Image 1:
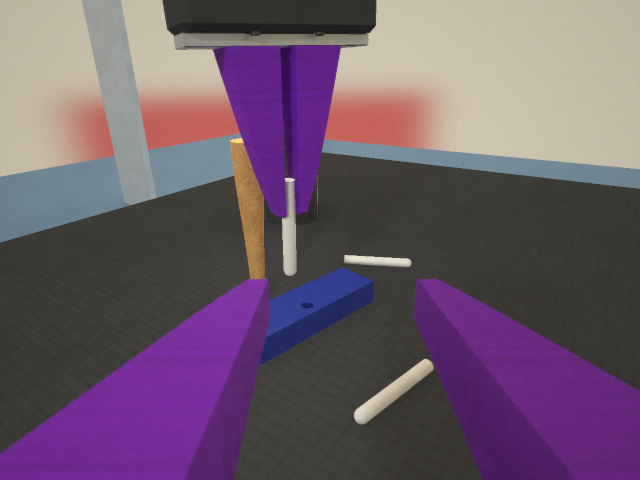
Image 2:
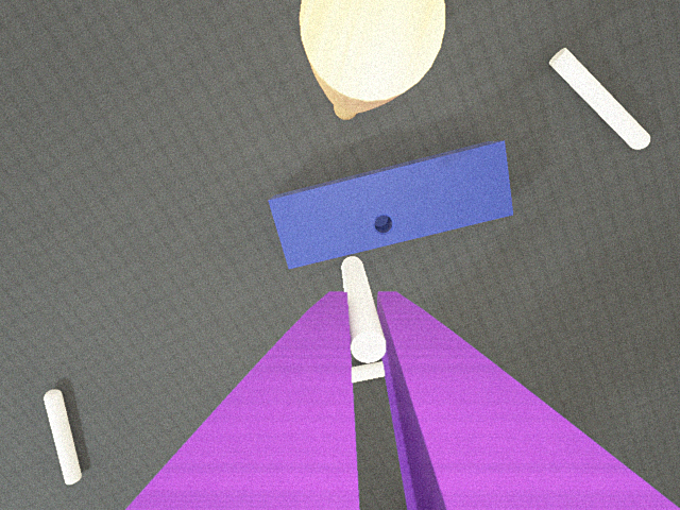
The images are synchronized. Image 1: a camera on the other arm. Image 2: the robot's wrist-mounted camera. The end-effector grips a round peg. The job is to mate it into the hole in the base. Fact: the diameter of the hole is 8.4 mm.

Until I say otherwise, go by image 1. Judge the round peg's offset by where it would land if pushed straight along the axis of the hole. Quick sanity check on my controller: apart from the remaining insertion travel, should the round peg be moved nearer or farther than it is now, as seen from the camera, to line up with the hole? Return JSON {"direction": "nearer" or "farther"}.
{"direction": "farther"}
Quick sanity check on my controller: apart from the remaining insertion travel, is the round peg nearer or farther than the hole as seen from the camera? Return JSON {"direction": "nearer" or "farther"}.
{"direction": "nearer"}
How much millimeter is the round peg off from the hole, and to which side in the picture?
10.9 mm to the left
